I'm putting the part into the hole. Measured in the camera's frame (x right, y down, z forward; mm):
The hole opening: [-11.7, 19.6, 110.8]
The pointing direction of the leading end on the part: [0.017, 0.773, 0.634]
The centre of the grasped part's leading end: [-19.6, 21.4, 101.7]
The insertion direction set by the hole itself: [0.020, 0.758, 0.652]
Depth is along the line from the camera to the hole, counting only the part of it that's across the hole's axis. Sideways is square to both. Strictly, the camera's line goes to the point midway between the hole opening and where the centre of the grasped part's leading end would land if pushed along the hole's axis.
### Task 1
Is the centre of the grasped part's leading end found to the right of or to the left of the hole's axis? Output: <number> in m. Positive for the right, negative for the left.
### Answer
-0.0096
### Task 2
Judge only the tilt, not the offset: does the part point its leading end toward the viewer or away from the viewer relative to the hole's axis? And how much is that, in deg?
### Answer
Toward, 1 deg
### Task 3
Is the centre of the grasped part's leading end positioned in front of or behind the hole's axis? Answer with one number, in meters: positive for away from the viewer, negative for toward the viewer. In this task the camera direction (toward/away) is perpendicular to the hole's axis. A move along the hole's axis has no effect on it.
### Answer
-0.0058
